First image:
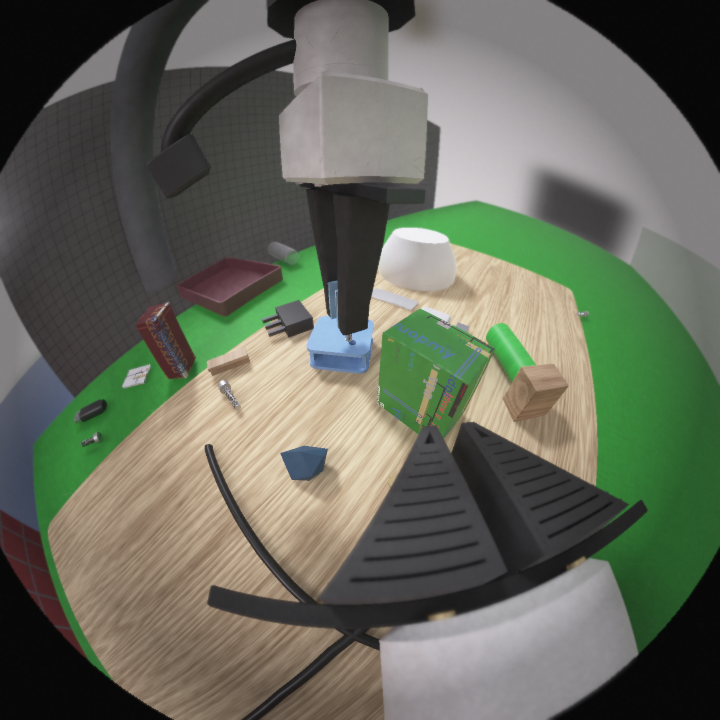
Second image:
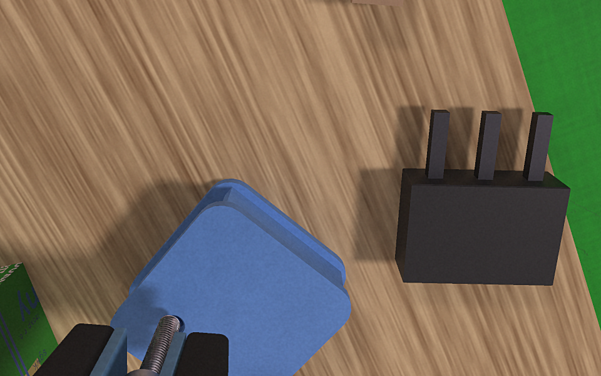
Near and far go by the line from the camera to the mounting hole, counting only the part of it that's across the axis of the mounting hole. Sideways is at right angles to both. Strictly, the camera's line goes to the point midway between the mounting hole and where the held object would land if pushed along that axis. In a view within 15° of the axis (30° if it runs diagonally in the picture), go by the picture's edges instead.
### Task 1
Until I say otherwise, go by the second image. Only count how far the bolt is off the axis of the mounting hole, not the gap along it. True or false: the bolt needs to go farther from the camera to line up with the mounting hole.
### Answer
True
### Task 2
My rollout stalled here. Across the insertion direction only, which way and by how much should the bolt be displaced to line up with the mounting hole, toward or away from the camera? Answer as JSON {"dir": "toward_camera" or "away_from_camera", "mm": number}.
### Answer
{"dir": "away_from_camera", "mm": 2.6}
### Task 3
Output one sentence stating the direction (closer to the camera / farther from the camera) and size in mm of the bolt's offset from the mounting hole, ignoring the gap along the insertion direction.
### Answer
The bolt is 2.6 mm closer to the camera.
